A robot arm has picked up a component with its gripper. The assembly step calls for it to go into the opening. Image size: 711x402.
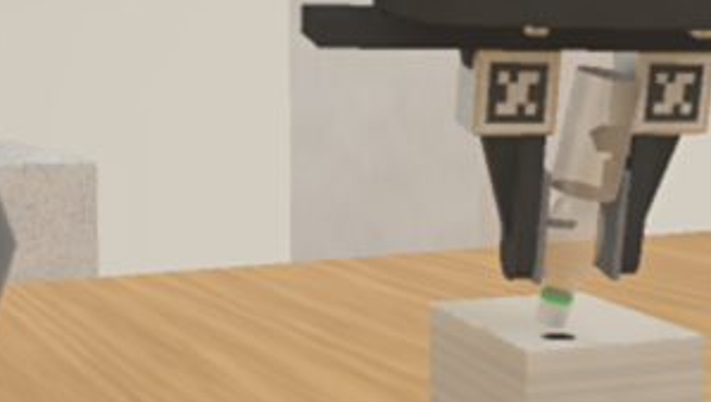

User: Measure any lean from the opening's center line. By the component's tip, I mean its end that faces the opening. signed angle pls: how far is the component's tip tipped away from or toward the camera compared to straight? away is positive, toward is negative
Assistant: +9.3°
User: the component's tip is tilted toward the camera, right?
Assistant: no
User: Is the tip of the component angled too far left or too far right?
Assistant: Too far left
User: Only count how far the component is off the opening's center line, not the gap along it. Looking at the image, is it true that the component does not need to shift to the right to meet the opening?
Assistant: No
